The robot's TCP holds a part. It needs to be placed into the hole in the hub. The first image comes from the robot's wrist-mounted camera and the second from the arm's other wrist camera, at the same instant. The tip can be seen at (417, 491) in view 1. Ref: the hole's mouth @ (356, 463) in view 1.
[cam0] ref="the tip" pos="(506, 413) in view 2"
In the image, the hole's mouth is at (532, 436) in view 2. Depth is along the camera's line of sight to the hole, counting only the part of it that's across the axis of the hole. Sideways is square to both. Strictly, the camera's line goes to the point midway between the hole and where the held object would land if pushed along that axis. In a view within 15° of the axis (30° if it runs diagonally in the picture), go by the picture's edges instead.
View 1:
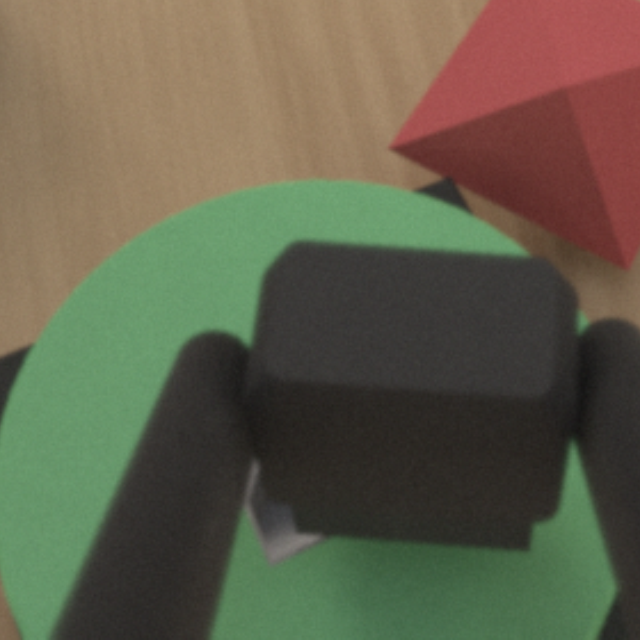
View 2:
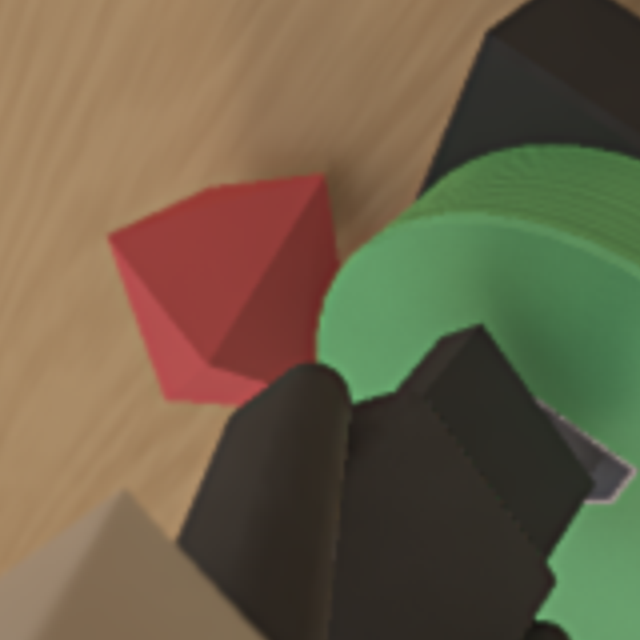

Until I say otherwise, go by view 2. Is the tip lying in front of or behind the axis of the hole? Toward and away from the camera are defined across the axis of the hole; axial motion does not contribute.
in front
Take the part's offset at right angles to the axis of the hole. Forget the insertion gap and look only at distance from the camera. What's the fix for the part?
Move it away from the camera.
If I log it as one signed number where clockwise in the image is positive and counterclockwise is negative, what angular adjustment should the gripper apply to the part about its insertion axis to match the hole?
-31°
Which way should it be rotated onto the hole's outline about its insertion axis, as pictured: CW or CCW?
CCW
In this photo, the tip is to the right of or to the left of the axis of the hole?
left
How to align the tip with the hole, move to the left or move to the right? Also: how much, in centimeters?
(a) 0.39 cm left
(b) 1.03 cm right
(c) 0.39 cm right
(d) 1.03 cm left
c
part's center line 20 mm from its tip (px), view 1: (415, 413)
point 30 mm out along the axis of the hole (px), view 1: (362, 331)
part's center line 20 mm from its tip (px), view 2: (415, 535)
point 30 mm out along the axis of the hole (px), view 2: (385, 606)
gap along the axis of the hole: 0.56 cm
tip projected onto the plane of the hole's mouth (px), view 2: (531, 384)
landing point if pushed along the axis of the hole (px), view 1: (414, 512)
